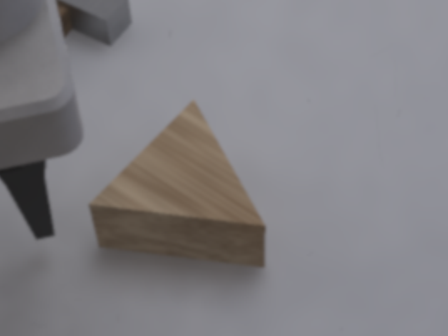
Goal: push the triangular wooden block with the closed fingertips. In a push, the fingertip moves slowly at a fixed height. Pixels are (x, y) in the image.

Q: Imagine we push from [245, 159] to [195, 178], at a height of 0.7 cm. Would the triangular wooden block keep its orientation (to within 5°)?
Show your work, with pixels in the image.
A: In the image, it goes mostly left.
The center of mass is at [184, 196]. Projected to the push's height, it's at [186, 210].
The push's line passes above the center of mass.
Pushing left, above the center of mass, turns it counterclockwise.
Answer: No
